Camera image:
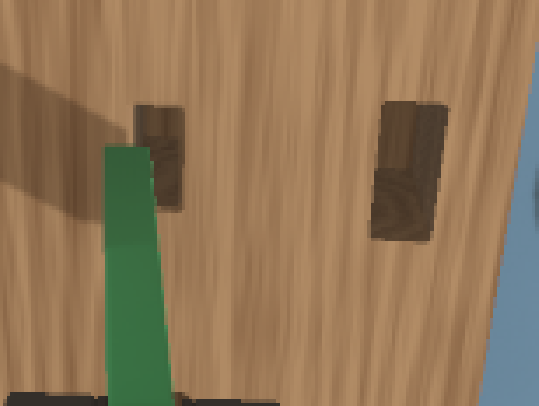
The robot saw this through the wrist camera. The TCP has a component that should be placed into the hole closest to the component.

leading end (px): [126, 195]
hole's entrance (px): [156, 159]
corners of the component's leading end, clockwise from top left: [103, 144], [150, 146], [148, 243], [103, 242]
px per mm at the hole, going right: 8.2
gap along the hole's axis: 2 mm
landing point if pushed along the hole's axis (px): [127, 188]
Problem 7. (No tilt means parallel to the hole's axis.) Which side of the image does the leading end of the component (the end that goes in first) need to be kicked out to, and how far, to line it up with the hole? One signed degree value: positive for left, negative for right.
-5°
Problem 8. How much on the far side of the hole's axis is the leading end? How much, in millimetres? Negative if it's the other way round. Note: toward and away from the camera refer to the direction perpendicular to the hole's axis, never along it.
4
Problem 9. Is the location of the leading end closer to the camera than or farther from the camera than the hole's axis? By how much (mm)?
farther, 4 mm
